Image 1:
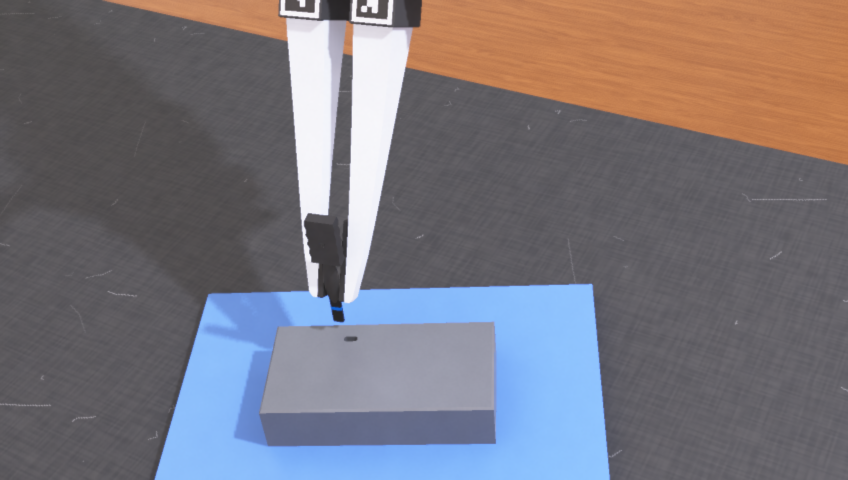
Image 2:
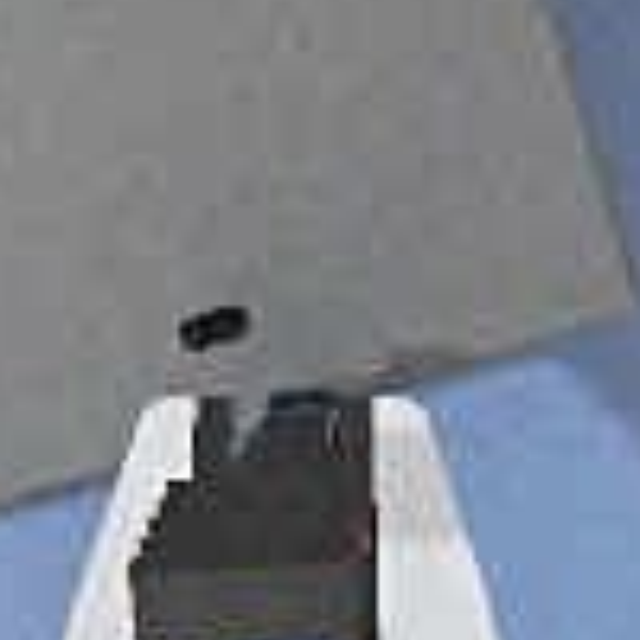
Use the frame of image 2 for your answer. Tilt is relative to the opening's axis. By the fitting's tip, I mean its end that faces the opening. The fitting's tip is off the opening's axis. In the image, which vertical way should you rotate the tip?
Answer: Up
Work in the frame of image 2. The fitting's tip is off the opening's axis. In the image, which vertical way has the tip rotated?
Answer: Down
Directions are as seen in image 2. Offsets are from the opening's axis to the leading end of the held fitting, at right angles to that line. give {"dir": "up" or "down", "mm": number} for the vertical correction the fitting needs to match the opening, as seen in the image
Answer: {"dir": "up", "mm": 4.5}
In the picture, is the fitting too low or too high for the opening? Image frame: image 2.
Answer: It's too low in the picture.
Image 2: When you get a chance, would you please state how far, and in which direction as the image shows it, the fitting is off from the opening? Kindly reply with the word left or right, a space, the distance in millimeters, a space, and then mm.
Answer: right 6.4 mm
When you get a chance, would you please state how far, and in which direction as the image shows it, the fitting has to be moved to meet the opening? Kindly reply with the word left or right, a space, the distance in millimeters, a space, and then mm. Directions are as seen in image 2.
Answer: left 6.4 mm
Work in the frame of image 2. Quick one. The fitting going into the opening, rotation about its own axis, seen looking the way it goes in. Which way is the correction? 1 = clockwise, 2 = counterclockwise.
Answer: 2
